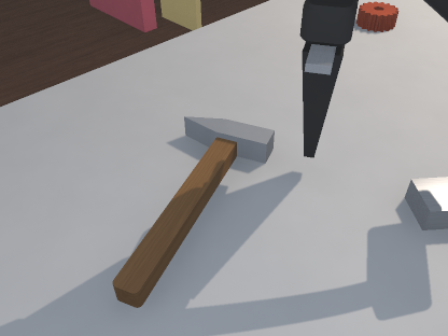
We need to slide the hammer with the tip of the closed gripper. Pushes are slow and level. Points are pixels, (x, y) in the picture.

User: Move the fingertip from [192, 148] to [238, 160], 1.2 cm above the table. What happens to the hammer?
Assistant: It slides, and turns counterclockwise by about 40° (seen from above).
